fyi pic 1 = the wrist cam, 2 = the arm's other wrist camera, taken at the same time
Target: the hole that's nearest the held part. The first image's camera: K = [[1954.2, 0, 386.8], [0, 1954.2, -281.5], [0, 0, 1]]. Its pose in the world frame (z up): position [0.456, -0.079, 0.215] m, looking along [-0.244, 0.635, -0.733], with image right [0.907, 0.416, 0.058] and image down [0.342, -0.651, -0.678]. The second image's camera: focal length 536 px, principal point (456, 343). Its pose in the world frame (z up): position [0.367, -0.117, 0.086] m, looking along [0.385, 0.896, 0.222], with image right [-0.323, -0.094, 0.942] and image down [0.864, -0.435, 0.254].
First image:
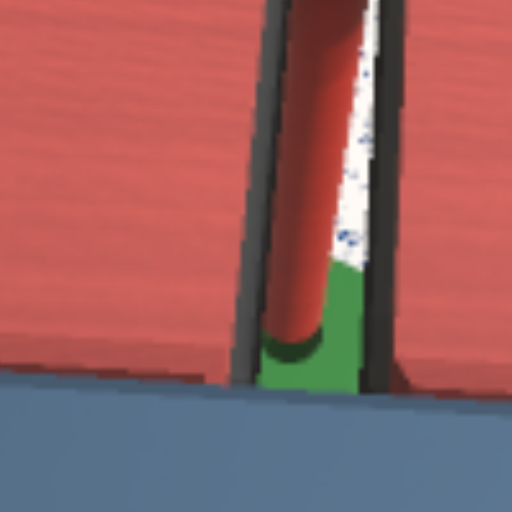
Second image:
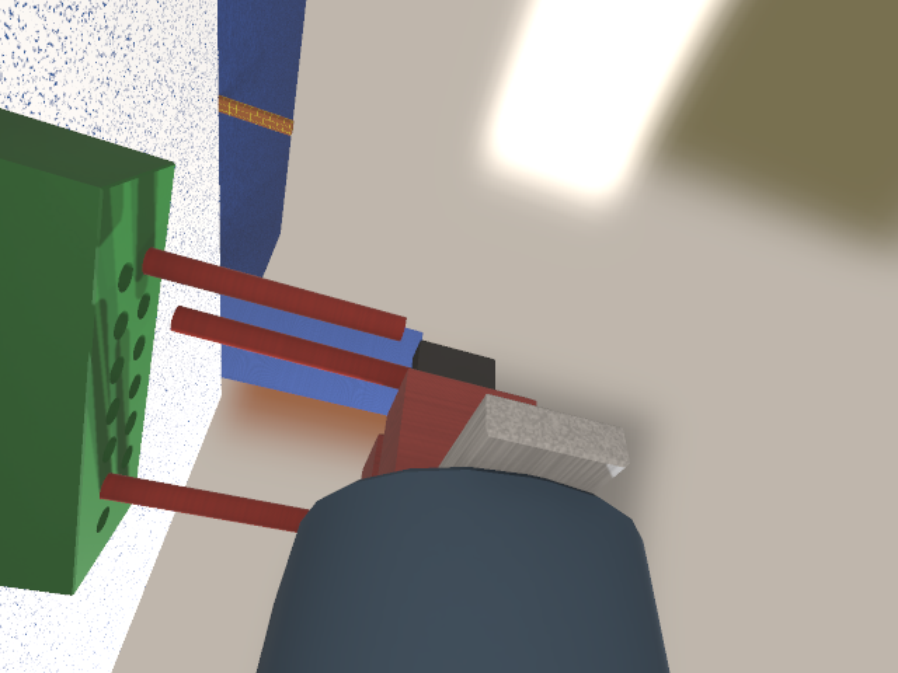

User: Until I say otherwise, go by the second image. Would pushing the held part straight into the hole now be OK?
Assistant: Not yet. Shift the held part 0.9 mm toward the top of the picture and 0.8 mm away from the viewer. Then slide it straight in.
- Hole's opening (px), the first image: (290, 332)
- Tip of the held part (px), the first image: (290, 311)
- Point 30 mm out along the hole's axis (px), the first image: (298, 163)
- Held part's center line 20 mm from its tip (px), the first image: (304, 196)
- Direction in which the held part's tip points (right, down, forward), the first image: [-0.09, 0.68, 0.73]
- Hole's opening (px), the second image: (143, 305)
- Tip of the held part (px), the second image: (175, 318)
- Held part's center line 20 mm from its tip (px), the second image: (272, 343)
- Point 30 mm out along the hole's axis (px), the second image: (289, 342)
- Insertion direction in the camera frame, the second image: [-0.94, -0.25, -0.22]
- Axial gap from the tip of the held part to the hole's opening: 6.7 mm
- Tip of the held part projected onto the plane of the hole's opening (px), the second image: (141, 309)
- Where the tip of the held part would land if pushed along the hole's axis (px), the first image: (288, 345)
